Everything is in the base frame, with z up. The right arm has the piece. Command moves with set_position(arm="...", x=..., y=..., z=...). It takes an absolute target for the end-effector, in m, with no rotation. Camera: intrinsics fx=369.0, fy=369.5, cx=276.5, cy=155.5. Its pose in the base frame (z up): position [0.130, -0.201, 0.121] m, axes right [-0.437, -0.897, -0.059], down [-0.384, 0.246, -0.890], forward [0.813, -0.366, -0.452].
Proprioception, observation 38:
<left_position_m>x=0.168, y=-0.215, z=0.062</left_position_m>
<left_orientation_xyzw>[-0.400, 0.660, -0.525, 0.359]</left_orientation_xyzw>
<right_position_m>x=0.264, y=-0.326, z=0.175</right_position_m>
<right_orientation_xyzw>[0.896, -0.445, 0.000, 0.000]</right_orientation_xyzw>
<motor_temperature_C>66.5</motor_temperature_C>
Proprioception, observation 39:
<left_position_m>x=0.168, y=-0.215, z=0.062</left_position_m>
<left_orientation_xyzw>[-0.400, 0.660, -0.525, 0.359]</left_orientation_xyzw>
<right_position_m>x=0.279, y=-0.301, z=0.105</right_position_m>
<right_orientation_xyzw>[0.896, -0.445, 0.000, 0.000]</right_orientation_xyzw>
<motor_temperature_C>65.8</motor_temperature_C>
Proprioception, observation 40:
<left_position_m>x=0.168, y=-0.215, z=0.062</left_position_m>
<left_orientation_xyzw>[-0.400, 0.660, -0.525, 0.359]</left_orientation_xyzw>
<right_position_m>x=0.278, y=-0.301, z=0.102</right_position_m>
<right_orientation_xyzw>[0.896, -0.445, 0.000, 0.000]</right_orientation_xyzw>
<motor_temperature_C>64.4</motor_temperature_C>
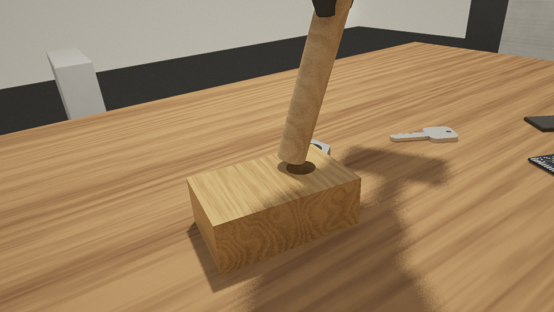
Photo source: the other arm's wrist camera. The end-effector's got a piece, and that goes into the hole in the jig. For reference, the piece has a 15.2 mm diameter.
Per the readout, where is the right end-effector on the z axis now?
0.102 m
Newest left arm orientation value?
[-0.400, 0.660, -0.525, 0.359]
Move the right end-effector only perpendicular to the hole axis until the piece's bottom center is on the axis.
set_position(arm="right", x=0.273, y=-0.304, z=0.102)
